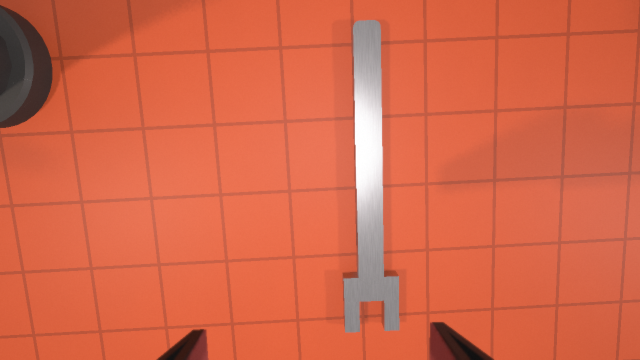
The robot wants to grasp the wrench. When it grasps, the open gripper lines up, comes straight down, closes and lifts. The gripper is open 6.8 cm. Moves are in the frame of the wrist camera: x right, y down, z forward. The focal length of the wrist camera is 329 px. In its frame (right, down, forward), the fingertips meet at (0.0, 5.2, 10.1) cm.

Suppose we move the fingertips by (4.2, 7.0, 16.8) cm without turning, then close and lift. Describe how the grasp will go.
It swings in the fingers, since they grip too far from its center of mass.
